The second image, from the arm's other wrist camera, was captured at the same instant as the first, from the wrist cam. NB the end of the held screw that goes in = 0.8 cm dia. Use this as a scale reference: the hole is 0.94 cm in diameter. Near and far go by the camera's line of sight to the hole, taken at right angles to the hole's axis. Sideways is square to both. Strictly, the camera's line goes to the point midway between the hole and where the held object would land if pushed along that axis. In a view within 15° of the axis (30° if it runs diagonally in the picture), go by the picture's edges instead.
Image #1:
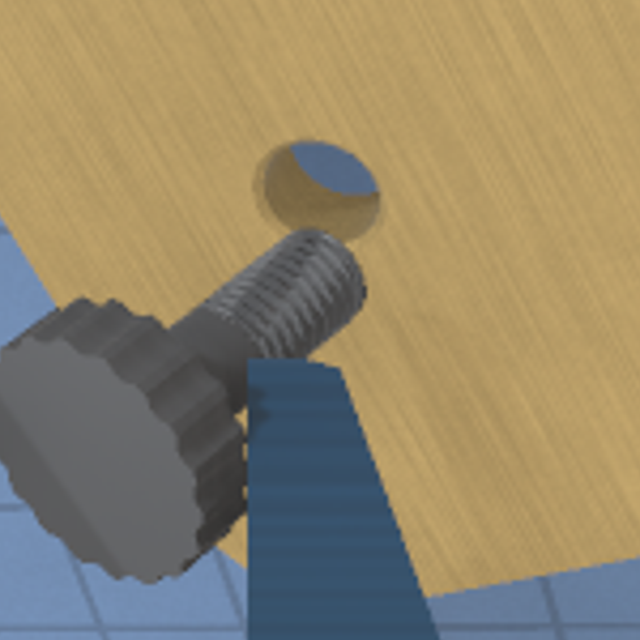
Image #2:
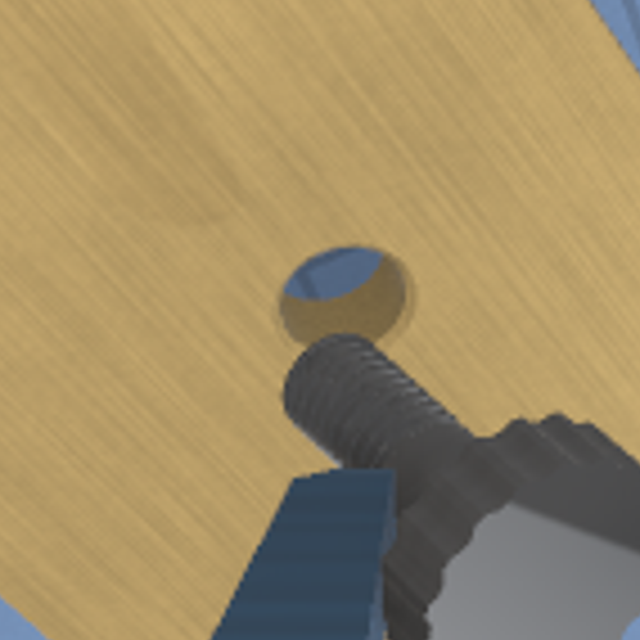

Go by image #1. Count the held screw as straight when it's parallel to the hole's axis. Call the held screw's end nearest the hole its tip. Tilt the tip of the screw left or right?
Left

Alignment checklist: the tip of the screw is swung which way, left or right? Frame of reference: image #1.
right

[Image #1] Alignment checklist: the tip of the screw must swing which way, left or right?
left

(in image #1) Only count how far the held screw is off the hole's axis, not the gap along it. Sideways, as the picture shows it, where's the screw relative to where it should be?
Too far right
